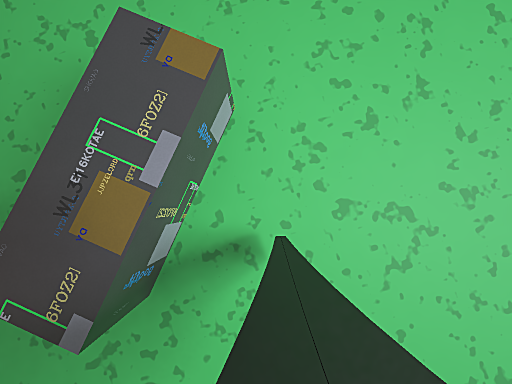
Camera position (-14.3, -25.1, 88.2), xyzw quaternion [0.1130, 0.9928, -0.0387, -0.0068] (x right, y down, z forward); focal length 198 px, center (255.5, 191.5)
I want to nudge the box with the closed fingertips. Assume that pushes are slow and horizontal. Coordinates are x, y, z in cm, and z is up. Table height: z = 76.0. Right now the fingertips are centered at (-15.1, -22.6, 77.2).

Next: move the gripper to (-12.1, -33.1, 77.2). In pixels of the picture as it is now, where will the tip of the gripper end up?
(187, 80)

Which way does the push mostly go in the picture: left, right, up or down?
up

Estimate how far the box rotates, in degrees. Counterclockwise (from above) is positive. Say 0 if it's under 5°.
26
